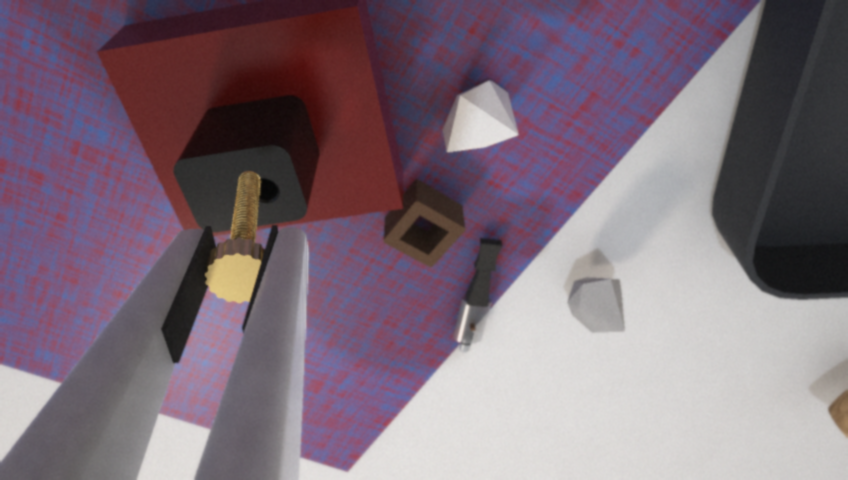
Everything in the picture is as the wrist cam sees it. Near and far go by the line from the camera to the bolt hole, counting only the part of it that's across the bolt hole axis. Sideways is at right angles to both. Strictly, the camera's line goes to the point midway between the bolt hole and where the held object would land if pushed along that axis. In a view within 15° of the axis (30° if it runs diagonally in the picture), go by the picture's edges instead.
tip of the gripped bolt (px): (249, 179)
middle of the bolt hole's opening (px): (264, 190)
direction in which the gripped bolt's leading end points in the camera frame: [-0.16, -0.60, 0.79]
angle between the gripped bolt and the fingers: 8°
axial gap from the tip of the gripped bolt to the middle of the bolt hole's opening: 8.5 mm
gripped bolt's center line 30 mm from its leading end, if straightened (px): (218, 261)
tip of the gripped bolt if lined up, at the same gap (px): (258, 210)
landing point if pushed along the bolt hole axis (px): (256, 161)

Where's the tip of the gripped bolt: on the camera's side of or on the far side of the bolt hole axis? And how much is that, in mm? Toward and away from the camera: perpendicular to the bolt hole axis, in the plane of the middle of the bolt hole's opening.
camera's side, 7.4 mm

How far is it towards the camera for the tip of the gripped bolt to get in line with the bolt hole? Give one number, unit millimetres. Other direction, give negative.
-7.4

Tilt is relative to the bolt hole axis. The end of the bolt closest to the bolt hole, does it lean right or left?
It leans left.

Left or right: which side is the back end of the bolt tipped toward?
Right
